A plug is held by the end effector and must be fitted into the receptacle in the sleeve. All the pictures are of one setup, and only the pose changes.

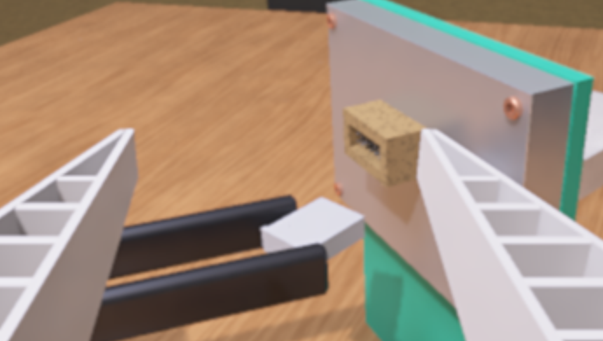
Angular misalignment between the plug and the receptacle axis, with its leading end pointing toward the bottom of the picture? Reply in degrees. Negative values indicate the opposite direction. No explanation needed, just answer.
-11

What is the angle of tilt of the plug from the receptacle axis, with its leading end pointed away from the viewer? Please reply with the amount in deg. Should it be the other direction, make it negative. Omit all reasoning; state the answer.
17

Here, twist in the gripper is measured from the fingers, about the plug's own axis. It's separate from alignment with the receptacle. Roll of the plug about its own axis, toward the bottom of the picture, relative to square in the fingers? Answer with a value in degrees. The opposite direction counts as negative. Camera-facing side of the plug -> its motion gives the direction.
0

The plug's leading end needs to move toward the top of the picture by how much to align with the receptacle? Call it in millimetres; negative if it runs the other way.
21.7

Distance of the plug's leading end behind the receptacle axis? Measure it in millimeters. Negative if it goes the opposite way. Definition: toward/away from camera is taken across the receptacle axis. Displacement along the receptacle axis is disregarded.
23.3

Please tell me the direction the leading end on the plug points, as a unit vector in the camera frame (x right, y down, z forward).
[0.73, -0.35, 0.58]

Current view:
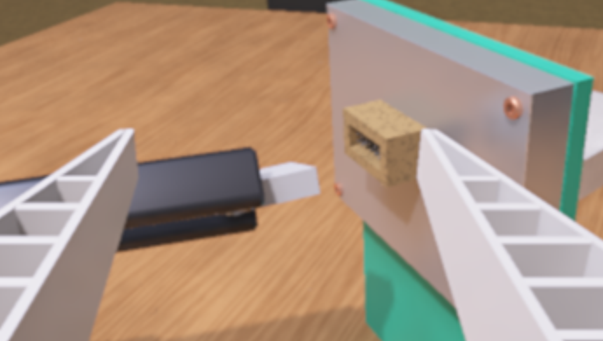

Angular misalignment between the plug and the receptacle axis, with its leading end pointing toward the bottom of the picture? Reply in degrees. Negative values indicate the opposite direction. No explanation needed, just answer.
1

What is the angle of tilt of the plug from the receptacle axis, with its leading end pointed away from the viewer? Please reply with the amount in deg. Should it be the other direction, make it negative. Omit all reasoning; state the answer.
1

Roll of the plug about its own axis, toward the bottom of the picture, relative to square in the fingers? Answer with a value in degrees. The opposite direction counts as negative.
26

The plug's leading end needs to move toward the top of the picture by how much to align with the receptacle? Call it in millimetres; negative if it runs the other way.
5.1

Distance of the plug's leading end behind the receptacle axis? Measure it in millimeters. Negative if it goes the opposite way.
3.1

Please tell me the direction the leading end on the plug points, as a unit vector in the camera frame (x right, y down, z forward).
[0.92, -0.20, 0.34]

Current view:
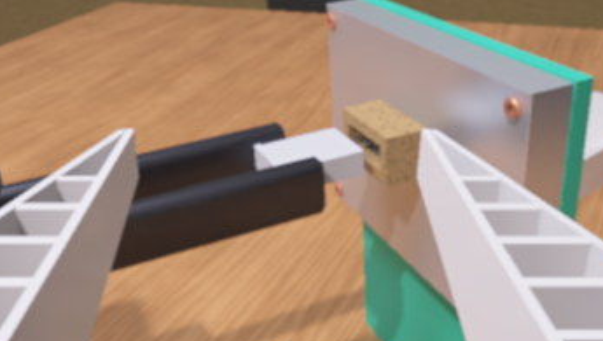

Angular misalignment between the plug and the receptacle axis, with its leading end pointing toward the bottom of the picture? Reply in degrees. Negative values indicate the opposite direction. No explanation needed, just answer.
0

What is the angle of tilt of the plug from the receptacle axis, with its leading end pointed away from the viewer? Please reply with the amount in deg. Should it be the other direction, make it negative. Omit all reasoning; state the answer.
0

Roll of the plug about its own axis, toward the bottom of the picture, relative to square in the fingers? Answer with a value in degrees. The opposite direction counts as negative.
0

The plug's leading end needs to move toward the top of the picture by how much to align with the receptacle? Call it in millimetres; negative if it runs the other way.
0.0

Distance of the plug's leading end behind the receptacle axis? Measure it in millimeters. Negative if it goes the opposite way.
0.0

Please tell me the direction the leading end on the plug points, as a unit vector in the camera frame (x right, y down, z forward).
[0.92, -0.23, 0.31]

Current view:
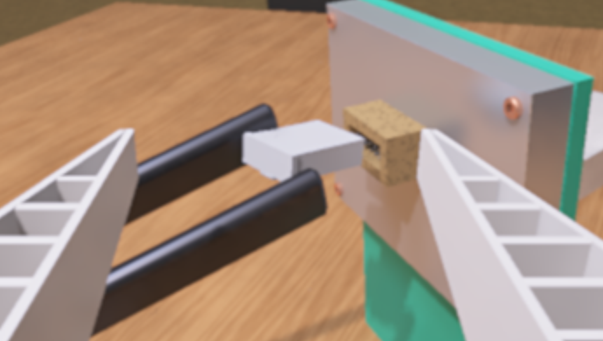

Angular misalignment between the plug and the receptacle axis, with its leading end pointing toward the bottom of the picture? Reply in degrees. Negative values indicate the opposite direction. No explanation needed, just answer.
0

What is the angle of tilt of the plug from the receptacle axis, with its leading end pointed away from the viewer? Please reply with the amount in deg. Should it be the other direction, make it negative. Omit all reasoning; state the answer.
19

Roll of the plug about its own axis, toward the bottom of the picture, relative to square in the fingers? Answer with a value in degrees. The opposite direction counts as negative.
-22

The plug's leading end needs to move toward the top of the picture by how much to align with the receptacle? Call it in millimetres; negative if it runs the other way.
-3.4

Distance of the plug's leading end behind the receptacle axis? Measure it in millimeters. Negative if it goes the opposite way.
-11.0

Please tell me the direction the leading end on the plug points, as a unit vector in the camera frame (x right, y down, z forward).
[0.78, -0.18, 0.60]

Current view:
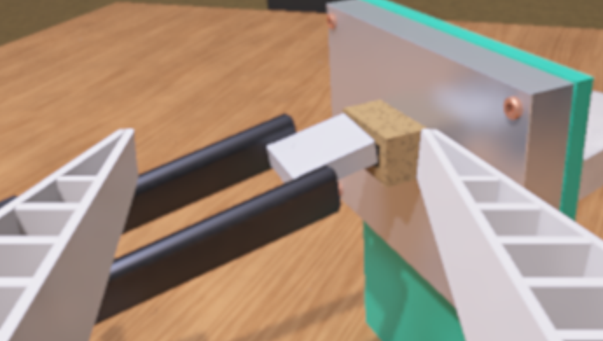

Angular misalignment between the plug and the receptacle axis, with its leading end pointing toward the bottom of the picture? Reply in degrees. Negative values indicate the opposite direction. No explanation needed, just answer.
-9

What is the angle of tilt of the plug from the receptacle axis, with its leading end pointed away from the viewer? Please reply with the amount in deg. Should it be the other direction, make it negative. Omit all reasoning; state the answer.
-6

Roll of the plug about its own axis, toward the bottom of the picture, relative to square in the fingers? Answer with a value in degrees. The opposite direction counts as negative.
-8

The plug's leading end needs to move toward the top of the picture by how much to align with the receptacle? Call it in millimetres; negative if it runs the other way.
-3.3

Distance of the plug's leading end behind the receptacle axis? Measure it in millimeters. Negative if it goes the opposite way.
-1.5

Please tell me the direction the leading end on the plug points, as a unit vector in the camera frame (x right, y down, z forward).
[0.90, -0.39, 0.22]

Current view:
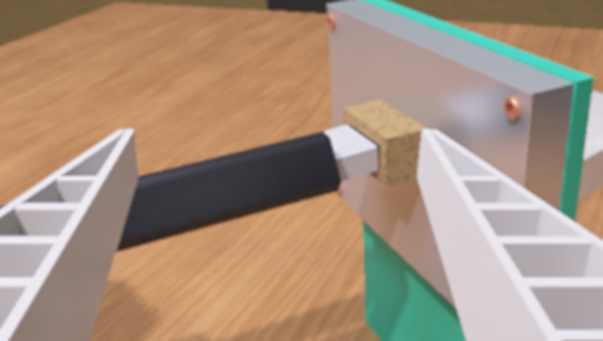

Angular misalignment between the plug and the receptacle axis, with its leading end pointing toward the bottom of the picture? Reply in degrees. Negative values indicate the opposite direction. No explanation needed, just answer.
-2

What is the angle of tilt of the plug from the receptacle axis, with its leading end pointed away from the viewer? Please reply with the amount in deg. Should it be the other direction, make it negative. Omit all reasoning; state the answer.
-1

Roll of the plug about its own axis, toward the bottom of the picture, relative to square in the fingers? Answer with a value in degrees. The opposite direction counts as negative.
27

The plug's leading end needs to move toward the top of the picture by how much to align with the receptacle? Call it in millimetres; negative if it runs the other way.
0.0

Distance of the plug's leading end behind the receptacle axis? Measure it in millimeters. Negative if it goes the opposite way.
0.0

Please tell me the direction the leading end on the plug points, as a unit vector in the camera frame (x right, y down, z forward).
[0.92, -0.27, 0.30]

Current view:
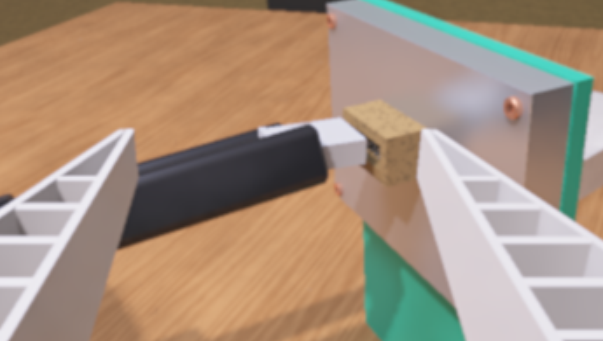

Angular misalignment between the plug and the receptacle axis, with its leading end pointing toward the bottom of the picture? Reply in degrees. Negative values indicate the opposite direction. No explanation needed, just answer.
5

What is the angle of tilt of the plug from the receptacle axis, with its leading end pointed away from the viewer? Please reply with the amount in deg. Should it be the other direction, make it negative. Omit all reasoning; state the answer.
-2

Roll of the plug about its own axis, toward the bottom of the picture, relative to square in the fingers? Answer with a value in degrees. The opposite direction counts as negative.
18

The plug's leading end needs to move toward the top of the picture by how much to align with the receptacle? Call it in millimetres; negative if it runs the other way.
-3.0

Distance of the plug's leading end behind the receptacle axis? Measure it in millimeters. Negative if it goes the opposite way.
-1.5

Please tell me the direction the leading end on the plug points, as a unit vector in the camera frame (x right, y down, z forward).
[0.95, -0.14, 0.28]

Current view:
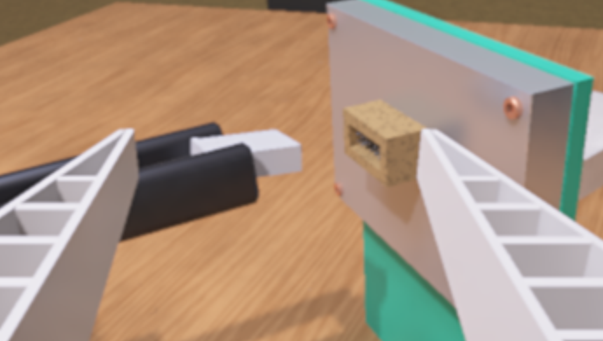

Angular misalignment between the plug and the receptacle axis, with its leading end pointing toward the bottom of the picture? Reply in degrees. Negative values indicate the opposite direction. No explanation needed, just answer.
6

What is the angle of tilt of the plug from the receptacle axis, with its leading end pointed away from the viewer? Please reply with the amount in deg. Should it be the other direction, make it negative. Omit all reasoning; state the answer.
3

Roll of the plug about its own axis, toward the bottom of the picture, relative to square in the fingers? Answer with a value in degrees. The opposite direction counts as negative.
1

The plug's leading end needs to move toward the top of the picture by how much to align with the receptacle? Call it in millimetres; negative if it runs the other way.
-5.0

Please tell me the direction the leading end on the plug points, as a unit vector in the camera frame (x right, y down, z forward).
[0.92, -0.12, 0.36]
